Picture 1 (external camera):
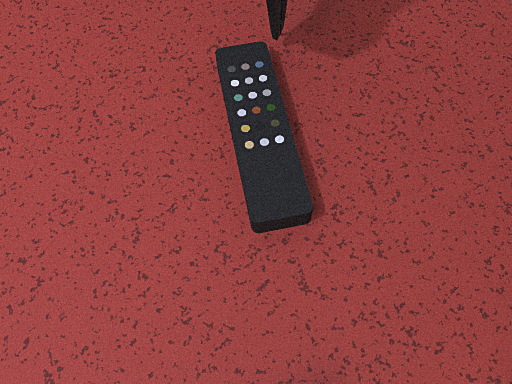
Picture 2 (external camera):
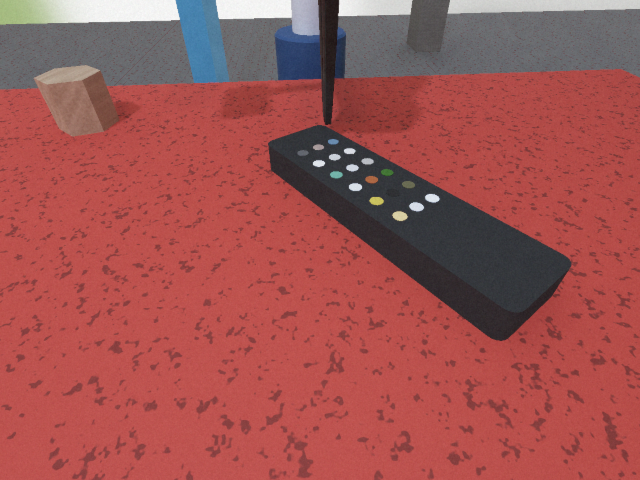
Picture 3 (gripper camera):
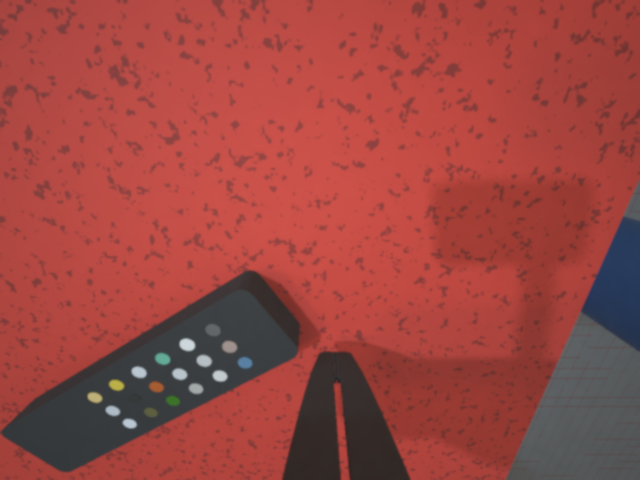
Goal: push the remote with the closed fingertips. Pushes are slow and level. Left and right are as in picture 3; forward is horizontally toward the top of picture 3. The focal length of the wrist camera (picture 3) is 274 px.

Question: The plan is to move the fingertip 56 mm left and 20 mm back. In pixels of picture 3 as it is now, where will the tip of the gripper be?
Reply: (230, 383)

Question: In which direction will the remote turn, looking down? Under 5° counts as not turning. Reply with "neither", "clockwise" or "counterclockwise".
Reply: neither
